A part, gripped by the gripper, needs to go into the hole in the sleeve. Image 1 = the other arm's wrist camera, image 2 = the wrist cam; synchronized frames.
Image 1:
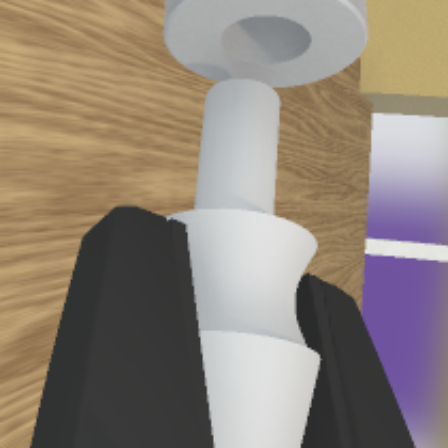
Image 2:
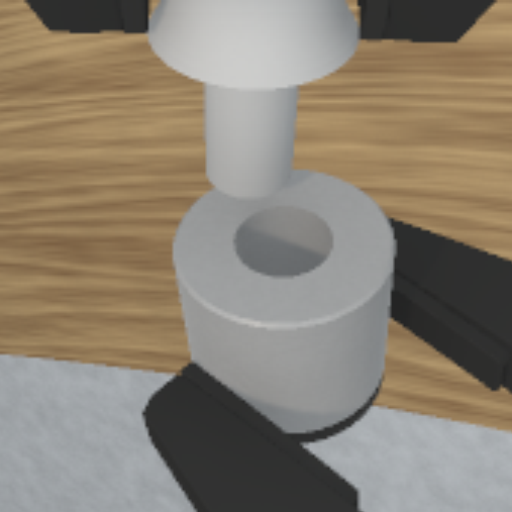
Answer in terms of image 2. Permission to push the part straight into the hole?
Not yet. Swing the part's tail end 5° left, pivoting on its tip. Shift the part 3.1 mm right and 7.3 mm toward the camera. Then slide it straight in.
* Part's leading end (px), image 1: (243, 97)
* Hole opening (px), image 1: (265, 40)
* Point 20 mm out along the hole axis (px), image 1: (265, 200)
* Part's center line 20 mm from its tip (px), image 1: (231, 249)
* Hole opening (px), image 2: (283, 240)
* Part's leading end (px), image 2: (248, 171)
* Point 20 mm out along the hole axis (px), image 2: (276, 94)
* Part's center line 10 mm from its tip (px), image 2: (251, 100)
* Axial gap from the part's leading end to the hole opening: 3.4 mm
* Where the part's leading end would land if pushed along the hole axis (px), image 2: (250, 193)
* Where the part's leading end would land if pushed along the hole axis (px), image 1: (243, 74)
